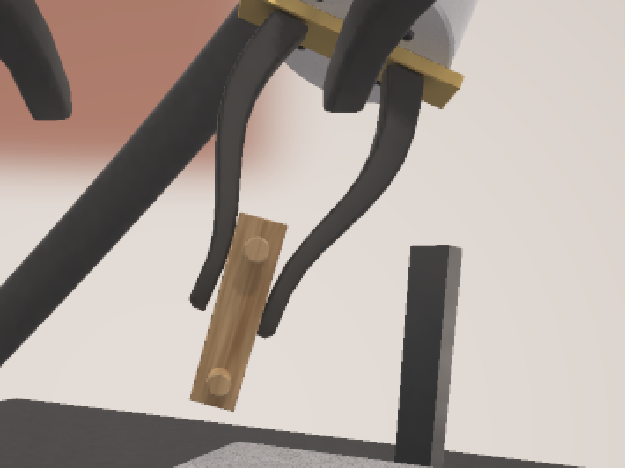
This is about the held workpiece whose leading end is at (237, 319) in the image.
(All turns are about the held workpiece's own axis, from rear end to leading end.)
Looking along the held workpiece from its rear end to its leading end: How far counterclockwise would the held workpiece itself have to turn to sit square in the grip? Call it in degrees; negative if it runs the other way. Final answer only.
8
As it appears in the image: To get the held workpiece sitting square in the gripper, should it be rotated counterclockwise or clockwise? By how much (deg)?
clockwise, 8°
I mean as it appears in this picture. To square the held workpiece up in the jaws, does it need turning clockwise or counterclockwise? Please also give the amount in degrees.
clockwise, 8°
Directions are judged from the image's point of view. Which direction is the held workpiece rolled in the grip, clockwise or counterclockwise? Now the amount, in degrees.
counterclockwise, 8°
